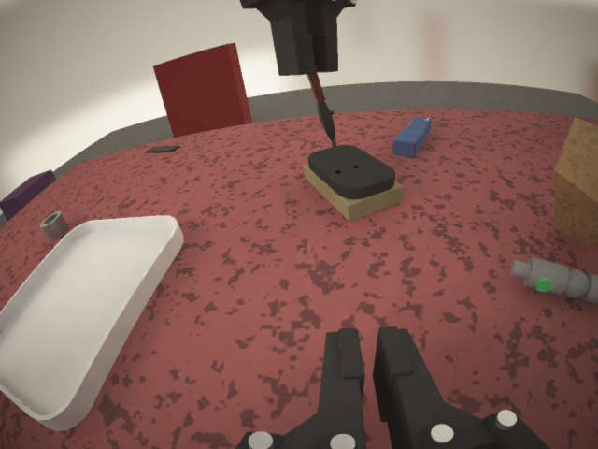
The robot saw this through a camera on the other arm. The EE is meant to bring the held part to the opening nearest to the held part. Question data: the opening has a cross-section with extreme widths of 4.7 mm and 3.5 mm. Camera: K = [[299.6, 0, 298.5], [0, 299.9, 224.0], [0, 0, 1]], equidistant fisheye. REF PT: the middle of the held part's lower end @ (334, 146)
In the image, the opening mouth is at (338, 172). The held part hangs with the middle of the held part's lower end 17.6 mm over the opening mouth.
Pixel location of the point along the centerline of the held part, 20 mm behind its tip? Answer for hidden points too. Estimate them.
(325, 117)

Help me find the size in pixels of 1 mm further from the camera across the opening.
0.7

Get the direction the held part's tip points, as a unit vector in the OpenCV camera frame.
[0.31, 0.70, 0.65]

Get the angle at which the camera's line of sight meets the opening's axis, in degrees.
64

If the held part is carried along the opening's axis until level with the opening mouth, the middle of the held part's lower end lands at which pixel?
(336, 171)

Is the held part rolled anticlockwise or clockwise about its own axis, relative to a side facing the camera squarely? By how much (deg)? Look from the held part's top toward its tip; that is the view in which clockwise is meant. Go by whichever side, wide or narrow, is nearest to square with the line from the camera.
Can't tell exactly from this view: probably between 17° clockwise and 49° anticlockwise. A closer look or another angle would help.

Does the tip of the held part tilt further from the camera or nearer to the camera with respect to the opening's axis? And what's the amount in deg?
8° further

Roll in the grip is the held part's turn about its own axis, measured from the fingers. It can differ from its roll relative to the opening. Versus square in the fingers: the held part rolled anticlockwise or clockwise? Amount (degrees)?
Unclear from this view: somewhere between 41° clockwise and 24° anticlockwise. A closer look or another angle would help.

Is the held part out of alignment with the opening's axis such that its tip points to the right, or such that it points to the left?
right

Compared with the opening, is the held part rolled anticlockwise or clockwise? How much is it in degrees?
Hard to tell from this view: somewhere between 69° clockwise and 4° clockwise. I'd look again from closer, or from another side.
